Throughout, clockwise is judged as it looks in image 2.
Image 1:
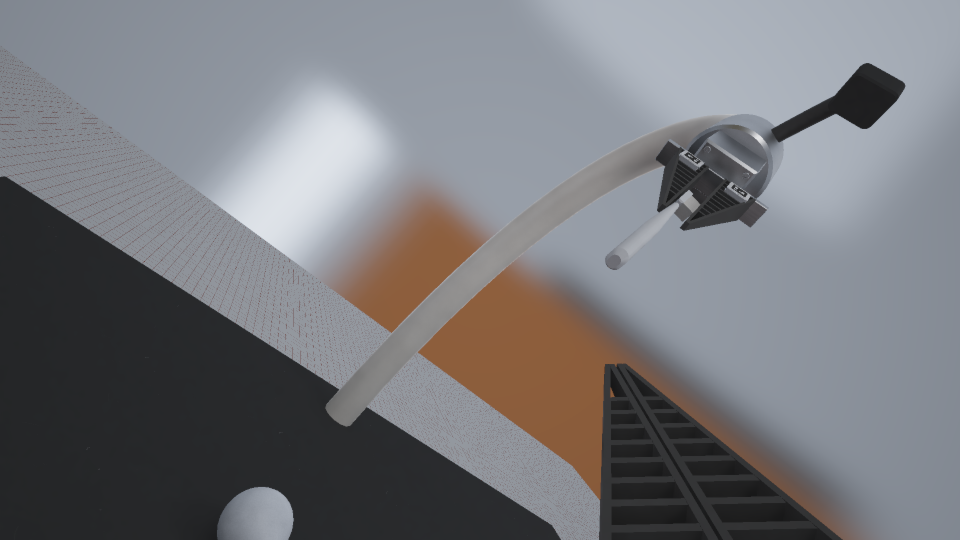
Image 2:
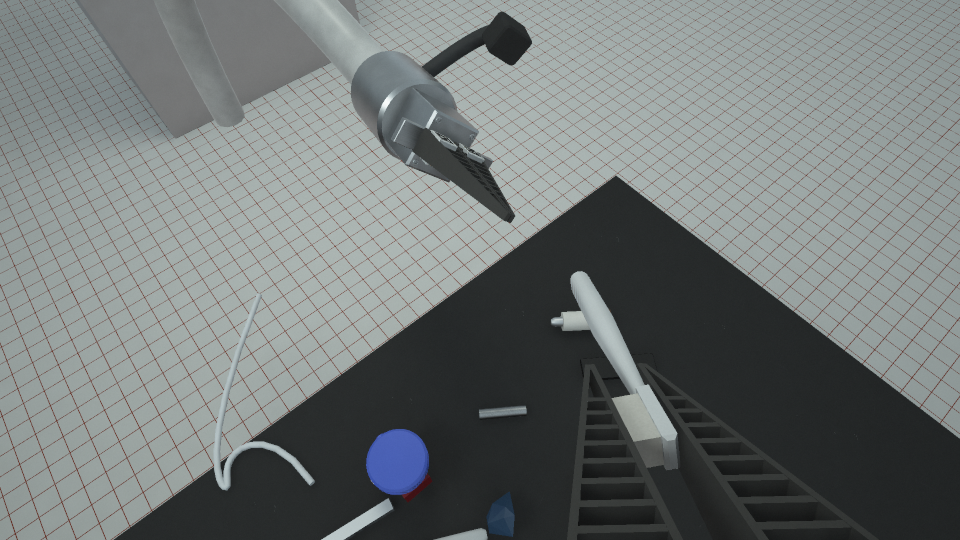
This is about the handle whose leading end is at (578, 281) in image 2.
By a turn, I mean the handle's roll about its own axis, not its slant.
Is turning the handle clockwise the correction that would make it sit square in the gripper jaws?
yes
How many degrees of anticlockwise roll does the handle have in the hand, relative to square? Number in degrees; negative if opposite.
+10.8
